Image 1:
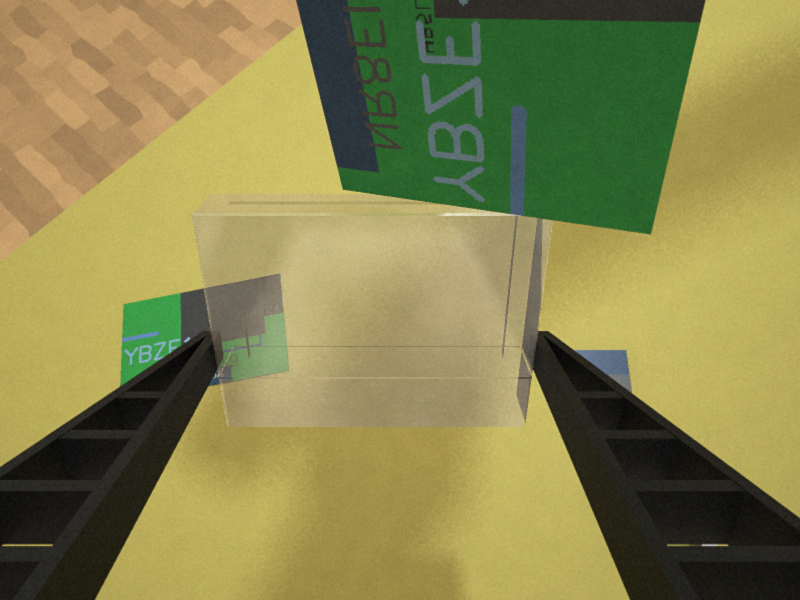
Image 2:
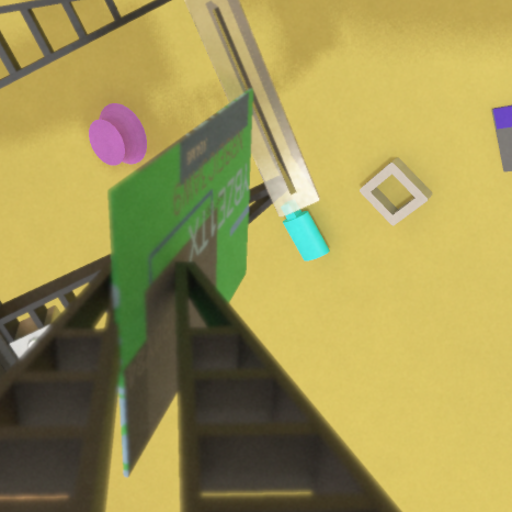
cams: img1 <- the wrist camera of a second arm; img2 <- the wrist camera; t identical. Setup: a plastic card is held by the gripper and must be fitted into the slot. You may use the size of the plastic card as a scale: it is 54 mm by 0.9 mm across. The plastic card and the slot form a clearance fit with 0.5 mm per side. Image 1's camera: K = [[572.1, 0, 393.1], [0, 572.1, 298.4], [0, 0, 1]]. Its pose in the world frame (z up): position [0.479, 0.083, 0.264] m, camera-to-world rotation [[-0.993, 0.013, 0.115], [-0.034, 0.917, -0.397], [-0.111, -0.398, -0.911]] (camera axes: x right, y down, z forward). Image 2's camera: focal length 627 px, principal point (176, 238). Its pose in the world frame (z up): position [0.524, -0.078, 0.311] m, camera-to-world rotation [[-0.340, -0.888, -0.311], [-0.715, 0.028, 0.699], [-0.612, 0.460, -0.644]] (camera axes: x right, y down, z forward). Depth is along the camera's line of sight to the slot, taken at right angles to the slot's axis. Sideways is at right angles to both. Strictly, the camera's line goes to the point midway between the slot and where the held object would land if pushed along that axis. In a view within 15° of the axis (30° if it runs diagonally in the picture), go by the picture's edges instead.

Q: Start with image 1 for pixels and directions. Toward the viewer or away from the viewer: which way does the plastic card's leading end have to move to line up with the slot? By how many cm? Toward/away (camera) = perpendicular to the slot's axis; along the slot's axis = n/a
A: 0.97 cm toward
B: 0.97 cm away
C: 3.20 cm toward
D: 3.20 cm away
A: B
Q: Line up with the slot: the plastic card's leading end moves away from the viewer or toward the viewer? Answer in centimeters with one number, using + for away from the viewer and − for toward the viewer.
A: 0.97
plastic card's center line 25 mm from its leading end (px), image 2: (223, 217)
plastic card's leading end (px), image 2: (248, 186)
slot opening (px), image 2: (256, 106)
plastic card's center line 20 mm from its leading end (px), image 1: (477, 99)
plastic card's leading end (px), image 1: (481, 209)
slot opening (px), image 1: (373, 203)
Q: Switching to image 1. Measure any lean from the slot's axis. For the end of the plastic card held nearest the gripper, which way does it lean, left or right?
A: left
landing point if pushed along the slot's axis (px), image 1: (480, 222)
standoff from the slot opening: 0.24 cm
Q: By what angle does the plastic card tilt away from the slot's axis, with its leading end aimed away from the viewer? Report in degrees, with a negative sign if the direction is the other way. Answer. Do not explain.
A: 19.3
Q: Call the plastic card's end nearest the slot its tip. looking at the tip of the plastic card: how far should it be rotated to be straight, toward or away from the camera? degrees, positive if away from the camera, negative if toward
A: -19.3°
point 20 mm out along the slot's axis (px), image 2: (267, 122)
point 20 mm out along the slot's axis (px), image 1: (371, 92)
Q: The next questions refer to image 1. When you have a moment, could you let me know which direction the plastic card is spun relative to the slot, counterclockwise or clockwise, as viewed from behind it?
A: Clockwise
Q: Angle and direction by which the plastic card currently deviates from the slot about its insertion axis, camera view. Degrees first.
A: 25.0° clockwise
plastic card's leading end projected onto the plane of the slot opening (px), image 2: (247, 183)
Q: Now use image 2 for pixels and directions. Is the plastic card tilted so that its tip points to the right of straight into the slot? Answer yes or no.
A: yes
